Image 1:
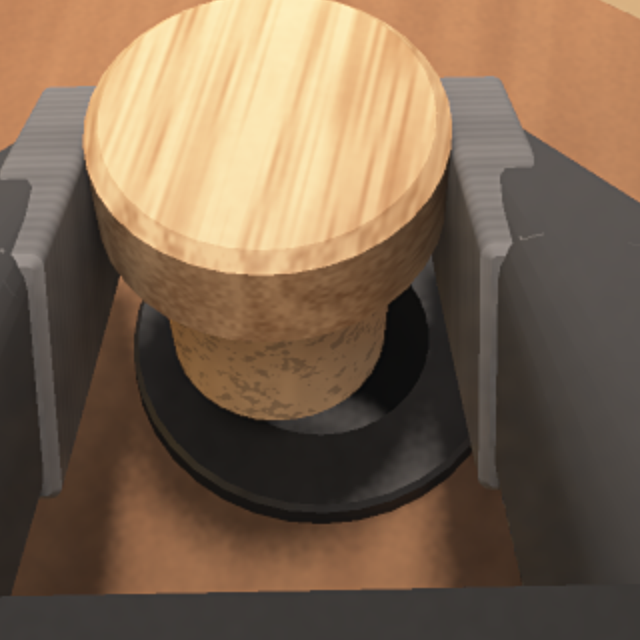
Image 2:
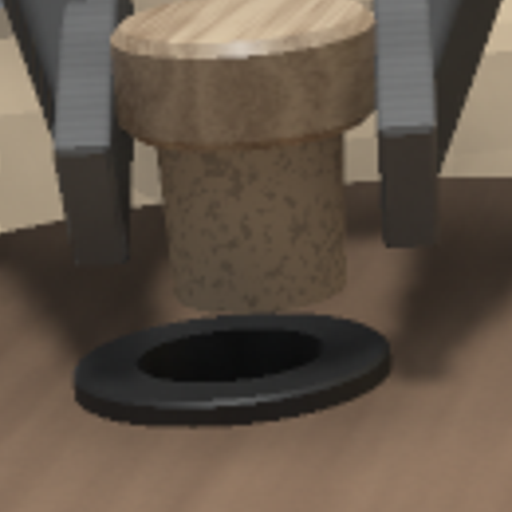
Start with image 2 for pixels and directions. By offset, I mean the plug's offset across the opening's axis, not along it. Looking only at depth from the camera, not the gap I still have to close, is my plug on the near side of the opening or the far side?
It's on the far side.

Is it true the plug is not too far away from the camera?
No

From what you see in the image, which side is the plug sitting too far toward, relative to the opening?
The right

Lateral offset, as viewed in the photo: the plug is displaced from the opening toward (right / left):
Right

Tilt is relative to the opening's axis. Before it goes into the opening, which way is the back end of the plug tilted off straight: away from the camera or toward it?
The back end is tilted 2° toward the camera.

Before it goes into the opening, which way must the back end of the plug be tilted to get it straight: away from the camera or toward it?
The back end must be tilted 2° away from the camera.

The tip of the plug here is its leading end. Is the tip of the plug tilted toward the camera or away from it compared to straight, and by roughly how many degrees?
Away from the camera, 2°
